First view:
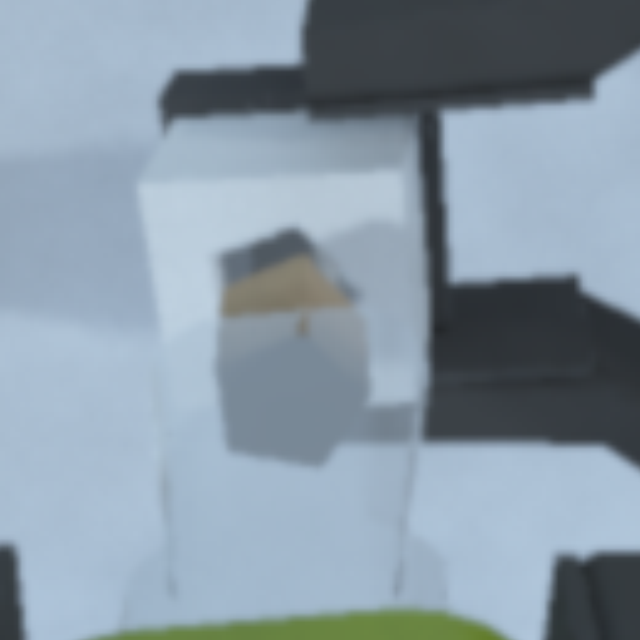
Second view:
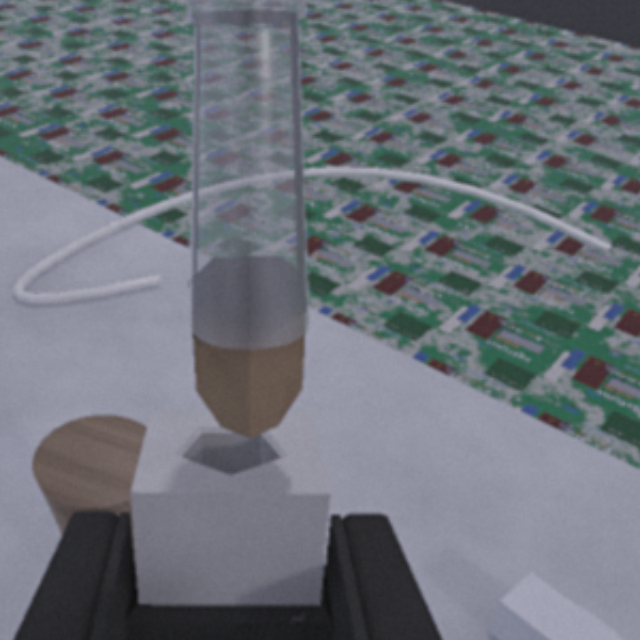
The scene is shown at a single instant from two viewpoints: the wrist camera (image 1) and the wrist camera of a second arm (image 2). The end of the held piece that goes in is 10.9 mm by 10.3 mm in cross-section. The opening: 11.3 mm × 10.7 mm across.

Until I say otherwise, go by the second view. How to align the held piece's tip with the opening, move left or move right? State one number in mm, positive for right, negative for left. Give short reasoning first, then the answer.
Tip at [249, 421], opening at [231, 446]
Gap along the axis ≈ 3.7 mm
Pushed straight in, it lands at [248, 452]
Its miss has a component of 17.5 px right
Scale that way ≈ 8.99 px/mm
Offset = 17.5 / 8.99 = 1.9 mm
So: -1.9
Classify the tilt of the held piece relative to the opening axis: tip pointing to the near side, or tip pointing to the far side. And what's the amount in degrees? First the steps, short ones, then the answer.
If it were straight, the held piece would be seen about 65° from end-on
It's seen about 58° from end-on
Its rear end leans 65 - 58 = 7° to the near side, so its tip points to the far side
So: 7° to the far side
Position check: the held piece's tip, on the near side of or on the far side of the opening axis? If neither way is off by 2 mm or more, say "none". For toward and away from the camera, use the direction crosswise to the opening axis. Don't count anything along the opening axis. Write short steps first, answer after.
The second view: tip at [249, 421], opening at [231, 446]
The first view: tip at [290, 294], opening at [281, 296]
Let g be the gap along the axis, d the offset away from the second view's camera, and s the offset to the right in the second view
s ≈ 1.9 mm
In the second view it looks 2.7 mm out along the axis: 0.89 g + 0.45 d - 0.01 s = 2.7
In the first view it looks 0.5 mm across the axis (right is positive): -0.93 d - 0.37 s = 0.5
Solving: g = 3.7 mm, d = -1.3 mm
So: none
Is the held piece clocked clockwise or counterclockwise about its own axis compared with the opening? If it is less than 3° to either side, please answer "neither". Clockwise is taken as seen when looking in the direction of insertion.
neither
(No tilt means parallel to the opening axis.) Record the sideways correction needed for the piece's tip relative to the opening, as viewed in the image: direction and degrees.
Left, 2°
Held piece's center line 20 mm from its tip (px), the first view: [287, 434]
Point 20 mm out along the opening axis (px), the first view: [240, 425]
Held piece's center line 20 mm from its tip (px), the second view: [247, 231]
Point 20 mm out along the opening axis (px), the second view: [232, 262]
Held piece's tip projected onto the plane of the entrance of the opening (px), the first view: [296, 273]
